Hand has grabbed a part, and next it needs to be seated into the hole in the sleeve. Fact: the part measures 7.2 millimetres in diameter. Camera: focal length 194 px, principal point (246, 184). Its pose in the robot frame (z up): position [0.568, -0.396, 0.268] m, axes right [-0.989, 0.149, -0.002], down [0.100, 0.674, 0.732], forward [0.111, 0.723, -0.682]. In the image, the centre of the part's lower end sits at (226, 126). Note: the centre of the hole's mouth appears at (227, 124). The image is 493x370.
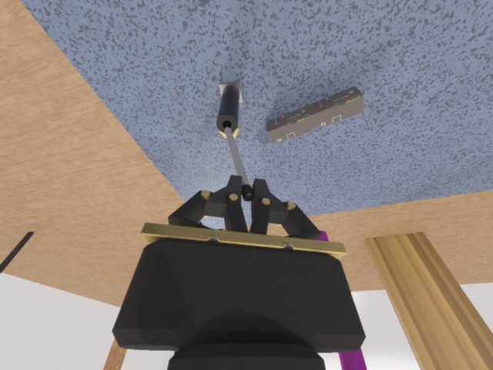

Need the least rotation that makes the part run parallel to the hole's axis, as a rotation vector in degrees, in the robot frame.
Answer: [-3, 13, 0]
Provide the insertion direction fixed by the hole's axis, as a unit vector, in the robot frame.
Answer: [0.00, 0.00, -1.00]
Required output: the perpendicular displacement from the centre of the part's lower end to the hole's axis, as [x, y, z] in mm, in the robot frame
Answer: [1.3, 3.6, 0.0]
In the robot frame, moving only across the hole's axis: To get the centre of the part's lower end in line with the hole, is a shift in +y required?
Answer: yes
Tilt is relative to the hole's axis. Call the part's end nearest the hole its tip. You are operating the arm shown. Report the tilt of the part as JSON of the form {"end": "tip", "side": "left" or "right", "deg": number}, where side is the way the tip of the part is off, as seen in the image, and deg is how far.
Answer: {"end": "tip", "side": "left", "deg": 11}
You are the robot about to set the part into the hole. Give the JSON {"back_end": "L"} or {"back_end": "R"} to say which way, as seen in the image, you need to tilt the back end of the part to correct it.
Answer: {"back_end": "L"}
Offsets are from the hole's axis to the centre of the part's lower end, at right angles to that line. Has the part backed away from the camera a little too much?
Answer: No
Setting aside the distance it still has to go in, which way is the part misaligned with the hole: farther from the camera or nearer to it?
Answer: Nearer
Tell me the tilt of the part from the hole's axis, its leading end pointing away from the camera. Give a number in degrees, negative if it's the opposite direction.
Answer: +8
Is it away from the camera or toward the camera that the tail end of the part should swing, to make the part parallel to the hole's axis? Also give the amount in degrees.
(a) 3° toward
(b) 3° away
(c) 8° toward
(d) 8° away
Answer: d
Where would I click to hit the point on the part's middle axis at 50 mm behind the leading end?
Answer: (235, 153)
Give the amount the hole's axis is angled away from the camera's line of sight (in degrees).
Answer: 30°
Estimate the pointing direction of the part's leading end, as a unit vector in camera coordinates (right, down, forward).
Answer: [-0.21, -0.65, 0.73]
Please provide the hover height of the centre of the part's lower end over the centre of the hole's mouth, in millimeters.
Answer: 11 mm
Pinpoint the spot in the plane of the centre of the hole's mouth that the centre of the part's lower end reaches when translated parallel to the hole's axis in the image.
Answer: (227, 121)
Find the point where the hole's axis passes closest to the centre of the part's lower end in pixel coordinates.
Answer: (226, 130)
